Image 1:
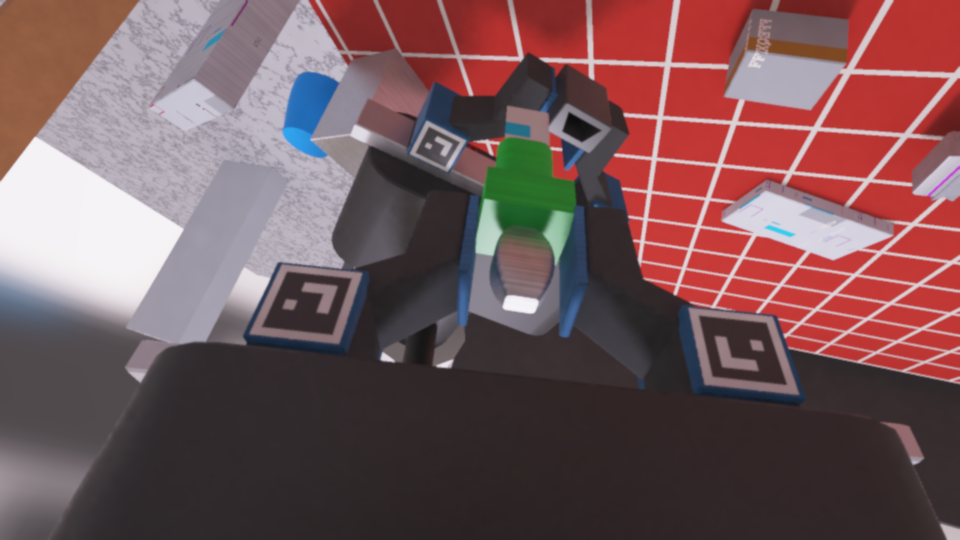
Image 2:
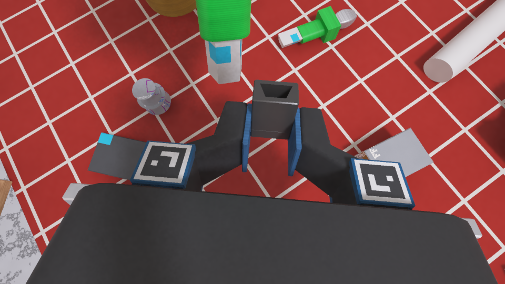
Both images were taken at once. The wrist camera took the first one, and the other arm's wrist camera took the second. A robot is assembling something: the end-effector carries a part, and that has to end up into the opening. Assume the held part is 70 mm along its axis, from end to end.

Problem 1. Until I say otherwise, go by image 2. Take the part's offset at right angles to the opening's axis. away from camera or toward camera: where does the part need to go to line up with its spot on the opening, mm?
away from camera, 1.0 mm
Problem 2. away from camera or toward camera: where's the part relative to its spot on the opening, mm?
toward camera, 1.0 mm
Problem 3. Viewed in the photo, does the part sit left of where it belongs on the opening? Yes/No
Yes
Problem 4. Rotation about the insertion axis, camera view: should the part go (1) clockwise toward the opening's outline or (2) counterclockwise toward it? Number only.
1
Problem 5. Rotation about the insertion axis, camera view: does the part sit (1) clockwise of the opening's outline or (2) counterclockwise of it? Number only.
2
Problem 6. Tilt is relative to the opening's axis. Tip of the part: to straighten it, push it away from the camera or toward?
Away
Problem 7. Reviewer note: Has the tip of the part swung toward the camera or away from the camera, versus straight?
The tip has swung 2° toward the camera.
